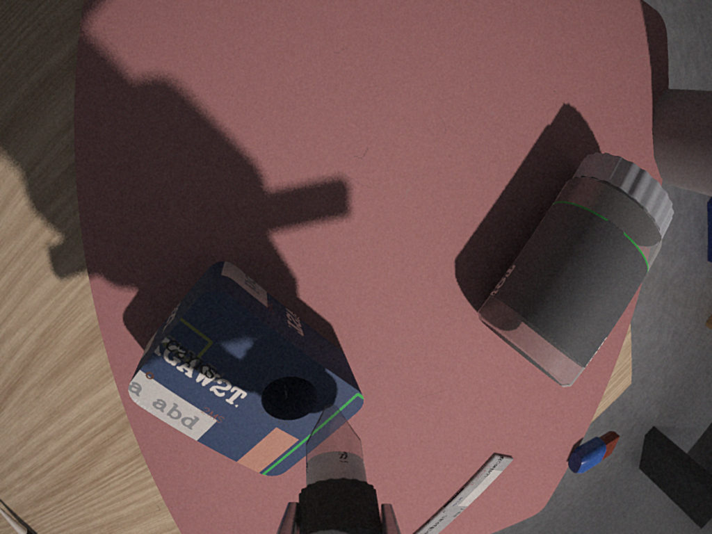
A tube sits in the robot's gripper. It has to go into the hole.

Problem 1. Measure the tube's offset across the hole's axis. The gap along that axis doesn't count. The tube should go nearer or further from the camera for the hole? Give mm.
Nearer, 5.5 mm.

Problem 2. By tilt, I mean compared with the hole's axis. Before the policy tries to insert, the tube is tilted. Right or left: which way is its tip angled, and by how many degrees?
Right, 10 degrees

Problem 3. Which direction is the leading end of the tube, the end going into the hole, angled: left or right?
right

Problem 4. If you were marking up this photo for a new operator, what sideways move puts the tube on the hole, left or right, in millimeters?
Left, 12.0 mm

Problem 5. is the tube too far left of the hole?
no

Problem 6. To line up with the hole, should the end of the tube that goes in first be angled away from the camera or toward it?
away

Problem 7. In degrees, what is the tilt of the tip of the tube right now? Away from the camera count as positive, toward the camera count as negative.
-9°
